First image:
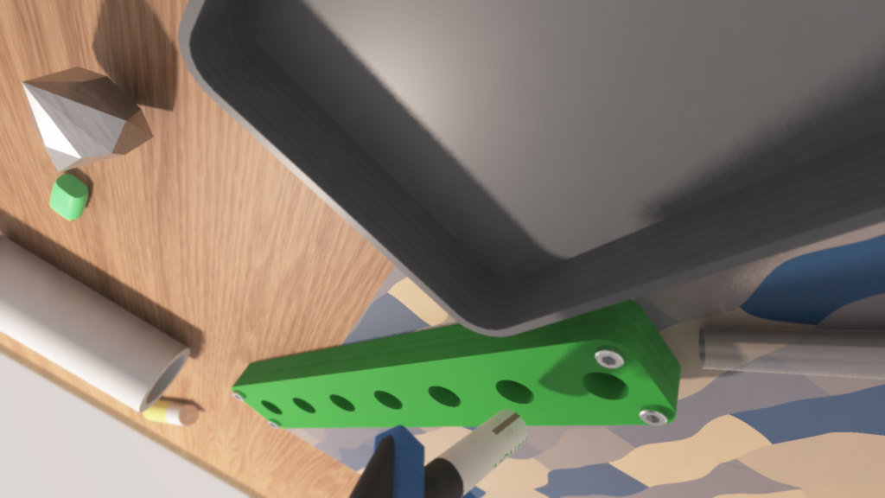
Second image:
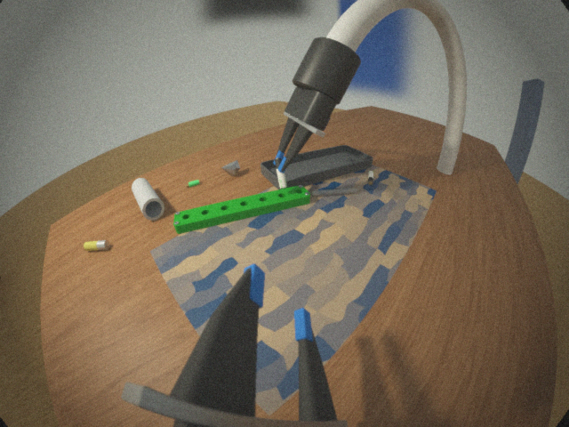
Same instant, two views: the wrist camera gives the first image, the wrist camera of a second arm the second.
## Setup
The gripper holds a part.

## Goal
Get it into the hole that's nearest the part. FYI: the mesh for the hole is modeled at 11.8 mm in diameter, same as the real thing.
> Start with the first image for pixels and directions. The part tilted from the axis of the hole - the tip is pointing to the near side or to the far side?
far side
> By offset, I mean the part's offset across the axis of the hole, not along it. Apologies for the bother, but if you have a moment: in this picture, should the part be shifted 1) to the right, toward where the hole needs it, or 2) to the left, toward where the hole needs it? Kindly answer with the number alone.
2
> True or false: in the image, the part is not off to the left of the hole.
True
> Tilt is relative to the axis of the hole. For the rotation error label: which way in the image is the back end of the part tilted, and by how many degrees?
Left, 21°
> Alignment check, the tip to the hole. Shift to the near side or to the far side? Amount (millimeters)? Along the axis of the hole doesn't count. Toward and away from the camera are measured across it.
3 mm to the far side
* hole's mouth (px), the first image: [514, 392]
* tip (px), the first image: [511, 427]
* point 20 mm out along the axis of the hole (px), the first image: [493, 454]
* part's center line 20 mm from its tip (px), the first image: [468, 461]
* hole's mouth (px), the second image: [281, 195]
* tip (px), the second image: [283, 187]
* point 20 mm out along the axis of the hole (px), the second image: [281, 183]
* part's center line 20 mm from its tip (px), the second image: [281, 174]
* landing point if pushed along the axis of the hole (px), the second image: [283, 194]
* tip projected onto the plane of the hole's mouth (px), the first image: [523, 390]
